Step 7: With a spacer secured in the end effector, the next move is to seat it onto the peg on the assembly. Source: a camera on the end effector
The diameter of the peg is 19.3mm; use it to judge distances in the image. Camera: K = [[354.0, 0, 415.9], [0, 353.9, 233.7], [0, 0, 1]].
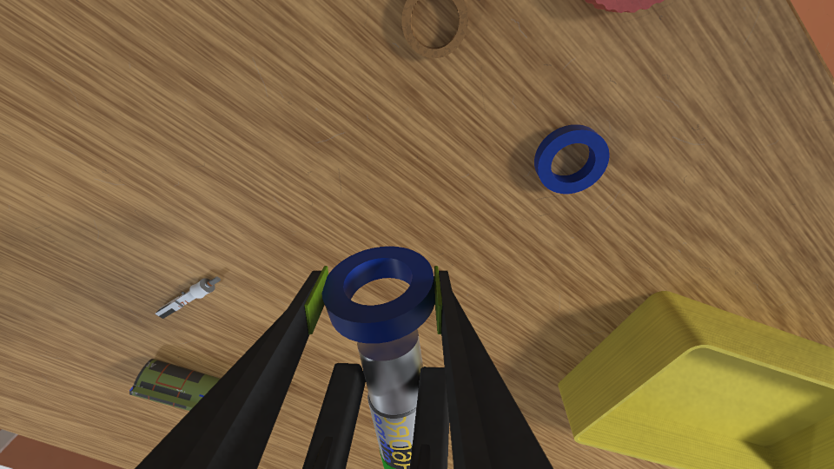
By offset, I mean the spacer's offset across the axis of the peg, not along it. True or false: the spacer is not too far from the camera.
False
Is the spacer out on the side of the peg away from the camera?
Yes
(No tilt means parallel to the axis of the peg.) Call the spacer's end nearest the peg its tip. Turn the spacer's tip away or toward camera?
toward
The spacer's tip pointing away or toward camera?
away
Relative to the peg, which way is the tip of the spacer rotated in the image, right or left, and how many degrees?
Right, 2 degrees
